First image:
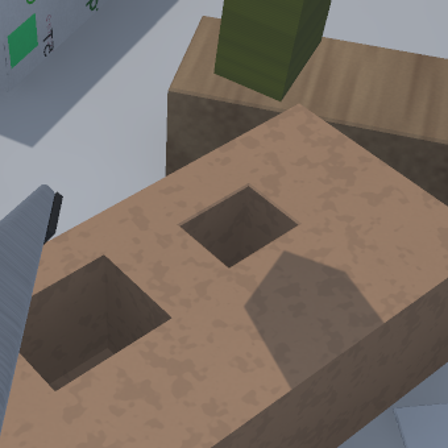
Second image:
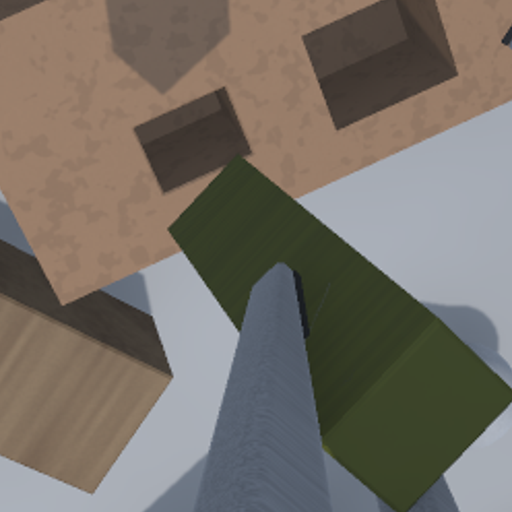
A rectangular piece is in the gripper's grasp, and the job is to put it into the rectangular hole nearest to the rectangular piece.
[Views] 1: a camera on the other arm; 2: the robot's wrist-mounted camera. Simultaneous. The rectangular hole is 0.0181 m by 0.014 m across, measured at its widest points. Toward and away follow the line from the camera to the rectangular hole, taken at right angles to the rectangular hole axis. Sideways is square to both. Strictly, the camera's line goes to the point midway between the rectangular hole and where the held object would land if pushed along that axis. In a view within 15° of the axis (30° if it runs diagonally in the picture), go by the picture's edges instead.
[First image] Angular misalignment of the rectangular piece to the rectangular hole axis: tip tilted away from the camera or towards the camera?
Away
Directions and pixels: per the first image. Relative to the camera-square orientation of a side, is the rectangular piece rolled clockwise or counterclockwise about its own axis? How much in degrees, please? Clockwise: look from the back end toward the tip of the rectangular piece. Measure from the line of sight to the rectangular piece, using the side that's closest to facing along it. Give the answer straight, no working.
Clockwise, 17°
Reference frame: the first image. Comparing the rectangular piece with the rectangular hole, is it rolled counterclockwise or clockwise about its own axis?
Counterclockwise
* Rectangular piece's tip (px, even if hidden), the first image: (267, 59)
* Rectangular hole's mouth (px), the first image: (239, 224)
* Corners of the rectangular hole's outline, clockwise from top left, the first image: (179, 224), (248, 184), (298, 223), (229, 266)
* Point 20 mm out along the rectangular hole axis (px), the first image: (248, 142)
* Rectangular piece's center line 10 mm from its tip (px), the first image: (277, 10)
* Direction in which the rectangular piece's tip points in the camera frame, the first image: [-0.05, 0.52, 0.85]
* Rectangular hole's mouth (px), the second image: (194, 141)
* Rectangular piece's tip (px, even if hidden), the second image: (228, 215)
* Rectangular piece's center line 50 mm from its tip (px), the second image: (320, 313)
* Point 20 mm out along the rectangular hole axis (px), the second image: (216, 179)
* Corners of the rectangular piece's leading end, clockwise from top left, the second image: (237, 157), (285, 203), (220, 272), (171, 228)
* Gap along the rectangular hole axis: 37.4 mm
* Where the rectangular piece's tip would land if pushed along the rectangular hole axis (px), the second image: (185, 138)
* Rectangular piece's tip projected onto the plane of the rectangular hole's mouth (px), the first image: (248, 224)
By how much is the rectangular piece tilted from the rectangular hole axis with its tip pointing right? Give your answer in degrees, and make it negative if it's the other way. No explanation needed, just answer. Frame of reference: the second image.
-4
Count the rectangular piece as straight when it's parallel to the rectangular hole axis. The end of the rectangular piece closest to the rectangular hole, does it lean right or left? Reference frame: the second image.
It leans left.
